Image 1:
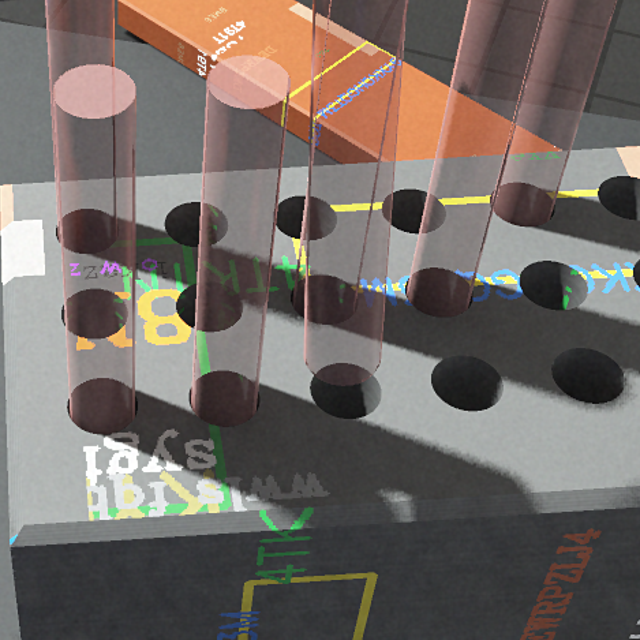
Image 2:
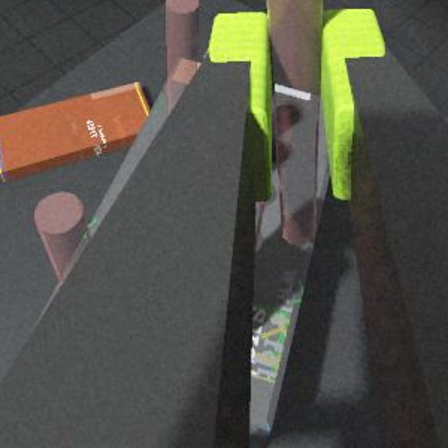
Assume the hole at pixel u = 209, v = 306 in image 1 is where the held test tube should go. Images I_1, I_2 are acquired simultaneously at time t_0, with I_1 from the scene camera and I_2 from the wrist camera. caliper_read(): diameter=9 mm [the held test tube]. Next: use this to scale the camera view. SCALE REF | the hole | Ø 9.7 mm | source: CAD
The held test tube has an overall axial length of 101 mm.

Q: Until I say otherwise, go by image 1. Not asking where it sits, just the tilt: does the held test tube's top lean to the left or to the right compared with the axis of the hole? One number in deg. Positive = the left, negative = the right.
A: 4.4
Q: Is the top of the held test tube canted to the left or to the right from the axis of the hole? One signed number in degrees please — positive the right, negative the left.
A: -4.4
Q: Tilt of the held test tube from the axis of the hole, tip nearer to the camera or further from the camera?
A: nearer
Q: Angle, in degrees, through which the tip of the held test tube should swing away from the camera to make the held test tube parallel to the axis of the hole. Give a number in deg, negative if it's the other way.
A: 8.0
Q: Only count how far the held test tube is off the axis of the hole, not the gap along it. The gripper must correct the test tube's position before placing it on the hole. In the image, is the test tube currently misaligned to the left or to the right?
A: To the right
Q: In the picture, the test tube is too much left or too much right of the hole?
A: Too much right
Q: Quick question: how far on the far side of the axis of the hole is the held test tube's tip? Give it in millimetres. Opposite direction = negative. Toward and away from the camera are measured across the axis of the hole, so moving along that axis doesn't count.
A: -27.0
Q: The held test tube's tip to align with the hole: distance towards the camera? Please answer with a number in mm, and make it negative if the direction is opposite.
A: -27.0
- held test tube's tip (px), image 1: (341, 362)
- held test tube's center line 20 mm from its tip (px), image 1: (348, 227)
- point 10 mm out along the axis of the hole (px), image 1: (212, 259)
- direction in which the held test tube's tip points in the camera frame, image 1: [0.08, 0.78, 0.62]
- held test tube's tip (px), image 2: (298, 231)
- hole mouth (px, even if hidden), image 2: (174, 273)
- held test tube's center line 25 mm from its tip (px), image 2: (297, 181)
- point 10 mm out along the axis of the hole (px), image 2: (174, 258)
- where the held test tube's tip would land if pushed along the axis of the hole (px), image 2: (286, 268)
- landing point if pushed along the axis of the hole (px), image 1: (322, 476)
